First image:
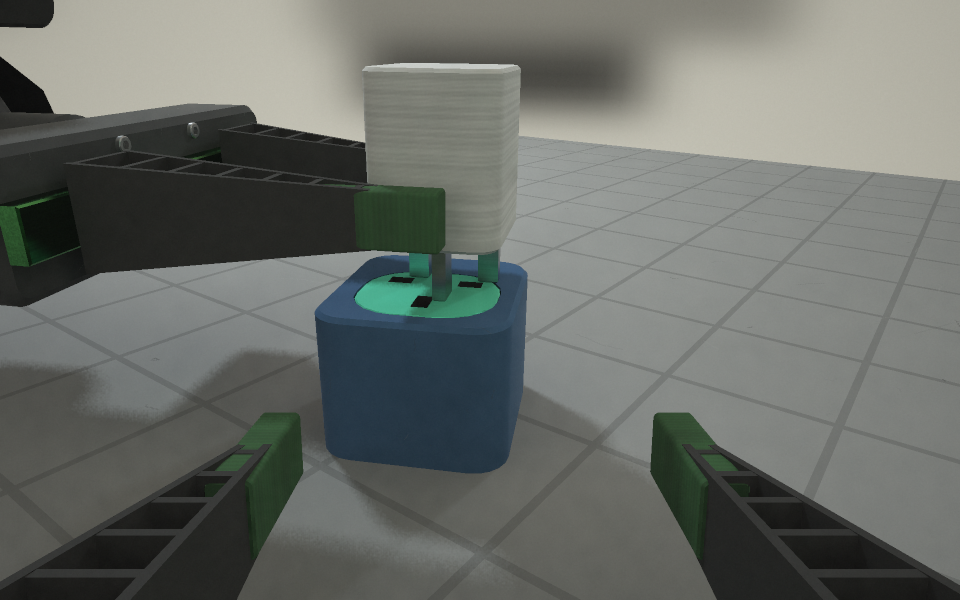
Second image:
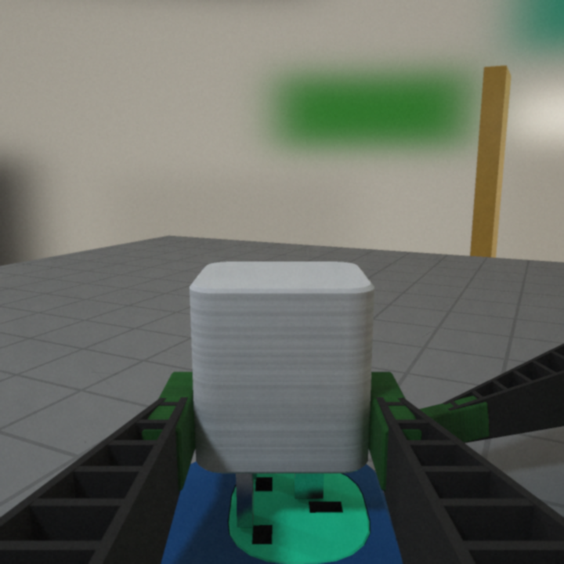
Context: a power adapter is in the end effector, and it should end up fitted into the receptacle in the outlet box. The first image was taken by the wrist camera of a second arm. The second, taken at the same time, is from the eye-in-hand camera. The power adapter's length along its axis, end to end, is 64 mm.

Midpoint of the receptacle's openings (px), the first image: [428, 292]
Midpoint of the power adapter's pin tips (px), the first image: [447, 288]
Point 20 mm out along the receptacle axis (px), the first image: [427, 227]
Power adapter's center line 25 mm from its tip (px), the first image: [447, 207]
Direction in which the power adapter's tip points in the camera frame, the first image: [-0.01, 0.93, 0.36]
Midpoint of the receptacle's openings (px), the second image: [298, 507]
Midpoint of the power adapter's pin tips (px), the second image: [282, 495]
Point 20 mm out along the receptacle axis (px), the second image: [298, 439]
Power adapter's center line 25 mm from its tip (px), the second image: [282, 413]
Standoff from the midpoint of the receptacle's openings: 0.1 mm
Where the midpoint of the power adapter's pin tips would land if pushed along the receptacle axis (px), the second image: [282, 496]
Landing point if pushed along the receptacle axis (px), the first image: [447, 288]
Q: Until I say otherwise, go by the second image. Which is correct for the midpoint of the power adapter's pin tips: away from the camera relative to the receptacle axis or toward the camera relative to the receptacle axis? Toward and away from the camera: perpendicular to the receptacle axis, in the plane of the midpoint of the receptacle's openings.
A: Away
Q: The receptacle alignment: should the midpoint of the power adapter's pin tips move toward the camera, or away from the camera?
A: Toward
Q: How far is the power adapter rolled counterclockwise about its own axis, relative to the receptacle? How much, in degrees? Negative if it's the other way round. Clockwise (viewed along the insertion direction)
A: -1
